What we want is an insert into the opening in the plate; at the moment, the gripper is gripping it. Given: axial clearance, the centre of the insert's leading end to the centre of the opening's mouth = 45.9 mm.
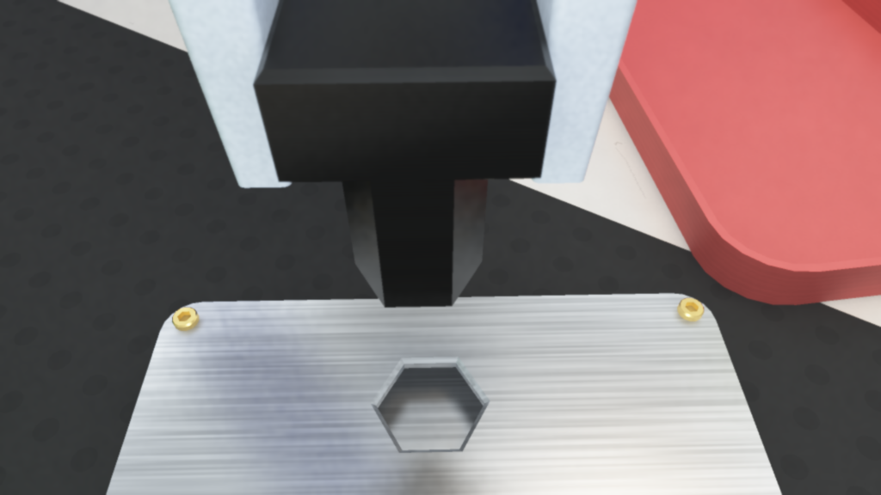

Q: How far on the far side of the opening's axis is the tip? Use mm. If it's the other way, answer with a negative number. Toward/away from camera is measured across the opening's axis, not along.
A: 0.2
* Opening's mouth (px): (430, 402)
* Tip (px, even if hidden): (418, 267)
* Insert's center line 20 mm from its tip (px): (414, 175)
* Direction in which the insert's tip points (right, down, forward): [0.00, 0.66, 0.75]
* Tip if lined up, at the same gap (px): (425, 267)
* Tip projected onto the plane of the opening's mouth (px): (425, 401)
